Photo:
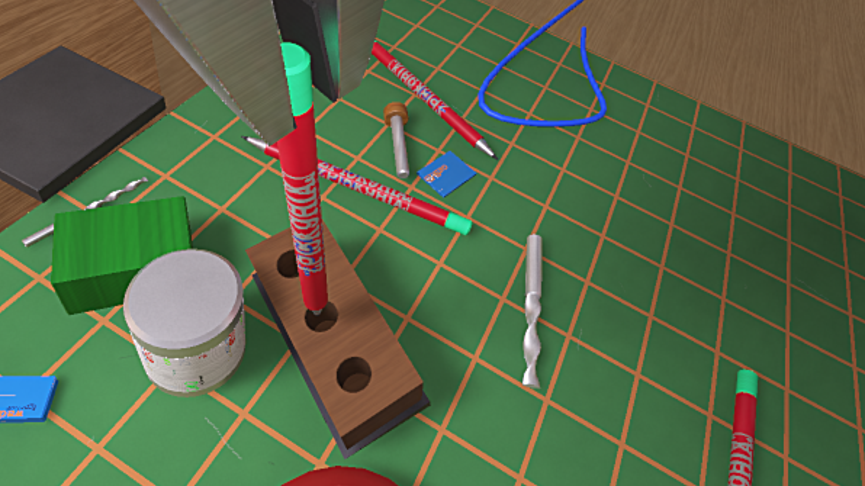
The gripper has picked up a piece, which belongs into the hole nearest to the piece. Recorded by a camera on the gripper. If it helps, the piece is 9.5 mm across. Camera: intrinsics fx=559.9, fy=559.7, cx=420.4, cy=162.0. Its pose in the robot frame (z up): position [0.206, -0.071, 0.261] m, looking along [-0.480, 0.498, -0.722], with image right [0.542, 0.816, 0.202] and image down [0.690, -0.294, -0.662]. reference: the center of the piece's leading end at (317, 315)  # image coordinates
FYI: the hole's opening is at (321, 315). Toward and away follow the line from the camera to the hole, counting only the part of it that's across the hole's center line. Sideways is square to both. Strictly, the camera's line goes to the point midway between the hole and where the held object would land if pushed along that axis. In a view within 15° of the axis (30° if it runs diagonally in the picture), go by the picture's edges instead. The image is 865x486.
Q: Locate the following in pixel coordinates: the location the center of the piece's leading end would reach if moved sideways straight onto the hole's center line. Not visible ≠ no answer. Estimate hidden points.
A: (319, 308)
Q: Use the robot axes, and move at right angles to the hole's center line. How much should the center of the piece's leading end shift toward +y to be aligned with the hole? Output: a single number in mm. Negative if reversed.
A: 1.8
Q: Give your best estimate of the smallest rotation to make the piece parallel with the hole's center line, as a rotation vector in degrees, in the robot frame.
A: [4, -2, -1]
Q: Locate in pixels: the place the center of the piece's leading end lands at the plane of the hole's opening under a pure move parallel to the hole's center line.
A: (320, 322)
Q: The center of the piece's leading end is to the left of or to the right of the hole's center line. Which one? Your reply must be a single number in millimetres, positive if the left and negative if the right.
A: 1.4
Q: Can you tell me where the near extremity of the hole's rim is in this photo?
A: (326, 330)
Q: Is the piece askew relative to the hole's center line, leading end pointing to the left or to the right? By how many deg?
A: 4 degrees left
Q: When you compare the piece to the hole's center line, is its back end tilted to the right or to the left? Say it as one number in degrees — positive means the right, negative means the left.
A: 4
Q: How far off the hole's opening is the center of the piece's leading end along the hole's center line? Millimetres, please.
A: 8.0 mm
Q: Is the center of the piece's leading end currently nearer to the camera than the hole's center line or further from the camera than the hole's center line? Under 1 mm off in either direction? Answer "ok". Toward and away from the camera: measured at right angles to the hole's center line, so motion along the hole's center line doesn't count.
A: nearer
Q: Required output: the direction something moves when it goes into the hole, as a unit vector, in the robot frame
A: [0.00, 0.22, -0.98]
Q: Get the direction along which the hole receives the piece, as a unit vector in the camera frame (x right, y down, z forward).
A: [-0.02, 0.58, 0.81]
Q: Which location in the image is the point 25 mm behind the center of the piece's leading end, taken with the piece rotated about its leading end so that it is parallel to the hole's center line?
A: (309, 291)
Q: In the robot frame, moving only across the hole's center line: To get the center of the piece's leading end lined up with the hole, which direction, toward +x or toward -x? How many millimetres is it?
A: 2.3 mm -x
